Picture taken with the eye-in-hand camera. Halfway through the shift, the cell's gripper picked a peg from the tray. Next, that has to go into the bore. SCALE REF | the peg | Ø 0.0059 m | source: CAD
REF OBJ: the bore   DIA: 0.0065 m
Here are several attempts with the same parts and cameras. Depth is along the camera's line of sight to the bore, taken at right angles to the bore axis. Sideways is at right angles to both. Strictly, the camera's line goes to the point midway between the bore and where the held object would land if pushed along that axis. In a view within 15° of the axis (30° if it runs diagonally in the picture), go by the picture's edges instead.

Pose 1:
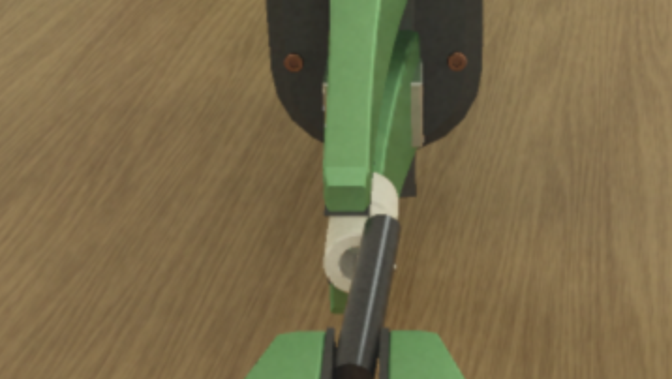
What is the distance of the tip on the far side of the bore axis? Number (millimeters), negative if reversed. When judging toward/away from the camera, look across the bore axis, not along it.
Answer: -7.2

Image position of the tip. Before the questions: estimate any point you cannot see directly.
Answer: (382, 229)

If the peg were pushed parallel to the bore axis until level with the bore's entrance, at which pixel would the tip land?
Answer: (382, 226)

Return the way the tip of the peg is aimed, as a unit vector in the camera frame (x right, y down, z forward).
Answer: [0.08, -0.60, 0.79]

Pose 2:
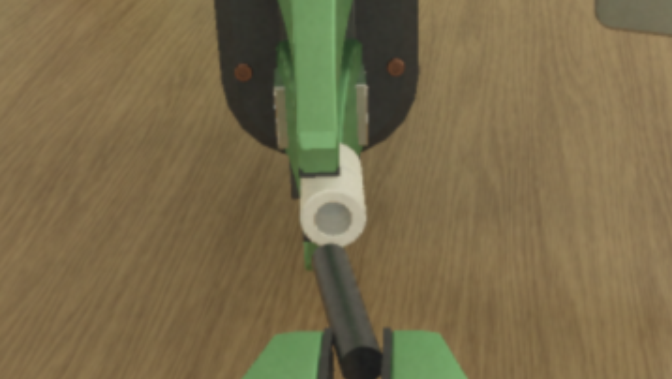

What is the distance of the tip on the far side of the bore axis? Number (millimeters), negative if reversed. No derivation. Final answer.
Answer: -4.3

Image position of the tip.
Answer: (330, 260)

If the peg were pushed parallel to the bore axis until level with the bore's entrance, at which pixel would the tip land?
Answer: (327, 197)

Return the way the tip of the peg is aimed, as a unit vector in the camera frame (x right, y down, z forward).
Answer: [-0.19, -0.41, 0.89]

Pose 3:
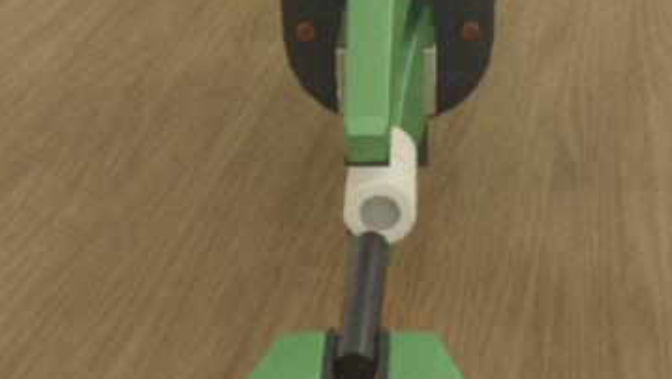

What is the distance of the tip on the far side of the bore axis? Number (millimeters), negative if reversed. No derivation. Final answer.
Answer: +3.1

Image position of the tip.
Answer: (370, 247)

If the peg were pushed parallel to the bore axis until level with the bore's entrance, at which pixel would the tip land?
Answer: (371, 231)

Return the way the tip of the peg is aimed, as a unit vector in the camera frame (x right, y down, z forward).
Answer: [0.02, -0.49, 0.87]

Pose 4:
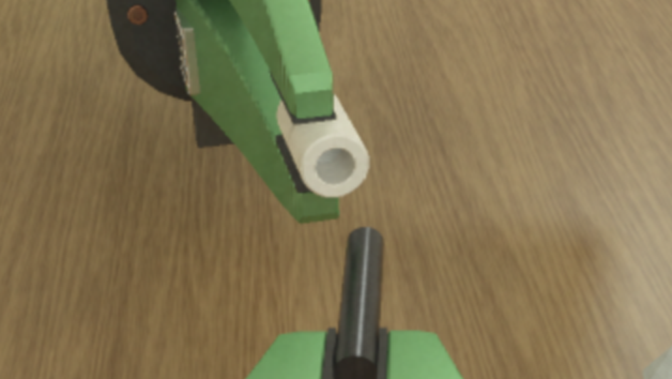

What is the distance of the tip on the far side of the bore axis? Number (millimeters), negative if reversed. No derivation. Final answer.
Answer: +6.1

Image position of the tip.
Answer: (365, 243)

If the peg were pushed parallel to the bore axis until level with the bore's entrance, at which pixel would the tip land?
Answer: (343, 199)

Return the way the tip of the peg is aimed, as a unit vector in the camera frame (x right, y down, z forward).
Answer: [-0.01, -0.52, 0.86]
